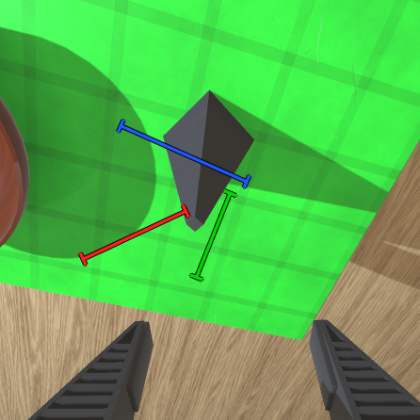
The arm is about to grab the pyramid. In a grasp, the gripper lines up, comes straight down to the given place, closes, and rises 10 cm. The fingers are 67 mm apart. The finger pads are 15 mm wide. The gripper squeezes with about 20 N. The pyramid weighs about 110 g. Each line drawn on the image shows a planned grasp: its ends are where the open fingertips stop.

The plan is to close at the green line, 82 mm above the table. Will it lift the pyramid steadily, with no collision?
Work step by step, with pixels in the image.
Open fingertips: [196, 277] and [230, 193]
Way in: a finger hits the pyramid at [218, 199].
Answer: No
